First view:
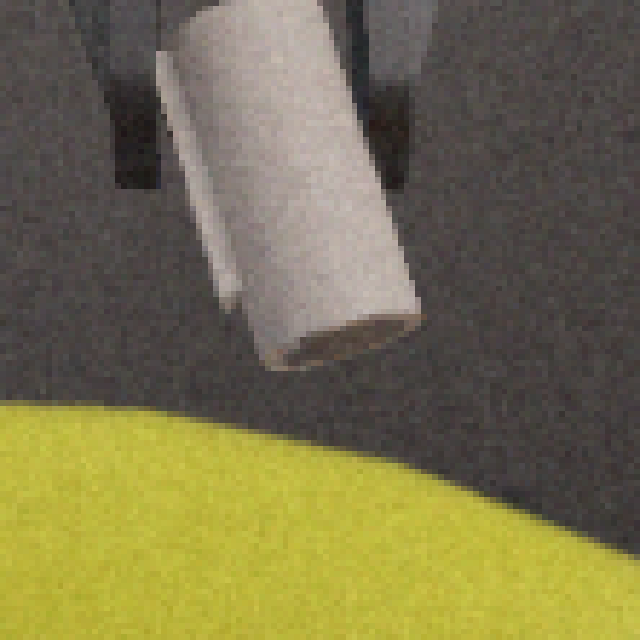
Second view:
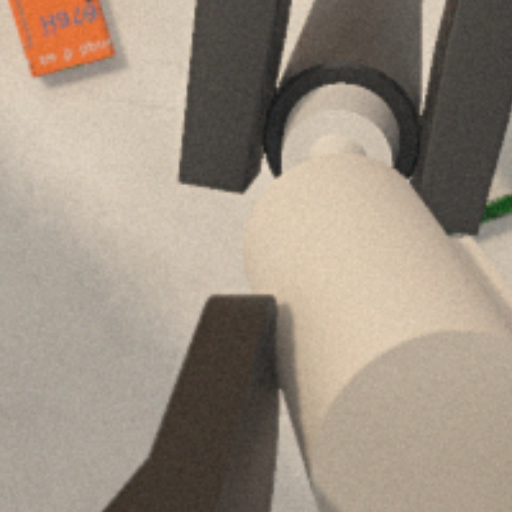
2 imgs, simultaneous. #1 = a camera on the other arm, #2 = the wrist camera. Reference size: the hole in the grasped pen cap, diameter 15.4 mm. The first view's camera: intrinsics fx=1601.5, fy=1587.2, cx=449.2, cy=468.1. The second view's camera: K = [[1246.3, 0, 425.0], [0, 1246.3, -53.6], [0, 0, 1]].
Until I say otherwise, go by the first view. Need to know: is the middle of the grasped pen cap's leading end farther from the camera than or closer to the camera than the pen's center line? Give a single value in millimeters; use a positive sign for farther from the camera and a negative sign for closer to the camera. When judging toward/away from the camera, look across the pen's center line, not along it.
1
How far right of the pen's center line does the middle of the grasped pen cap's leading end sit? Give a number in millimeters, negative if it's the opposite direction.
-1
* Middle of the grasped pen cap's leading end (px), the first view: [343, 343]
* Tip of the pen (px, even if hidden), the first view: [361, 472]
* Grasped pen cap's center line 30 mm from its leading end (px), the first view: [267, 104]
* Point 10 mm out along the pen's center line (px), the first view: [357, 386]
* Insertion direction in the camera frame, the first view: [0.05, 0.99, -0.14]
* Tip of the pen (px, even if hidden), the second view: [333, 180]
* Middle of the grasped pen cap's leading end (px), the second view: [335, 242]
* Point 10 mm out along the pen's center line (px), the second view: [326, 213]
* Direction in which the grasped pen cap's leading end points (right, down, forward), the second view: [-0.26, -0.17, 0.95]
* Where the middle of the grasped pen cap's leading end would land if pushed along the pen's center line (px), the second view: [345, 189]
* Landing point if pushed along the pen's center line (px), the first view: [348, 474]
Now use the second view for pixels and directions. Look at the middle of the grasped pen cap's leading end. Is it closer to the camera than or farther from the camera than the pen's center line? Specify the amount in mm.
Farther, 1 mm
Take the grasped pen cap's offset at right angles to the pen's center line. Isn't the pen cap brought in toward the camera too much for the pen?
No
